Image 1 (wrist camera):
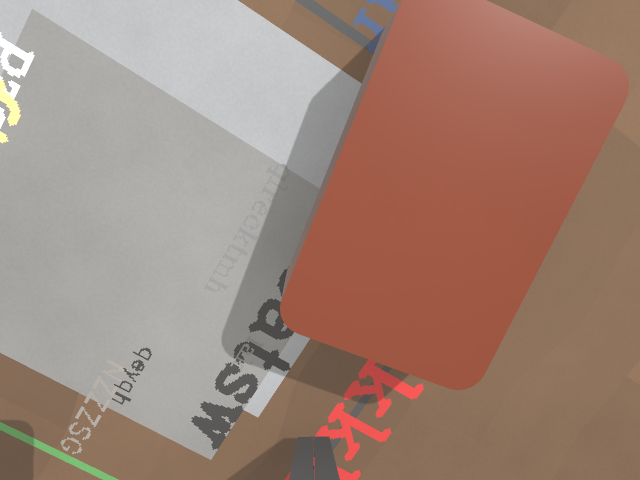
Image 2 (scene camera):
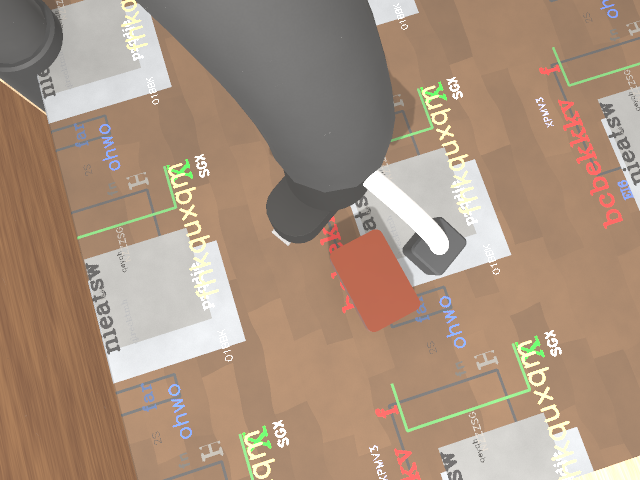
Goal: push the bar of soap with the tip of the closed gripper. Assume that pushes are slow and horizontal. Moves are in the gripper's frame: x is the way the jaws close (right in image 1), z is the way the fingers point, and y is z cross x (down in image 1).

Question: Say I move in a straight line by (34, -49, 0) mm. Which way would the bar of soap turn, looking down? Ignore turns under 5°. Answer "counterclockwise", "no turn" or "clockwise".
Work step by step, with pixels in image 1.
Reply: The push goes from (313, 459) to (427, 310).
In image 1, it goes mostly up.
The center of mass is at (431, 198). Projected to the push's height, it's at (423, 196).
The push's line passes right of the center of mass.
Pushing up, right of the center of mass, turns it counterclockwise.
Answer: counterclockwise
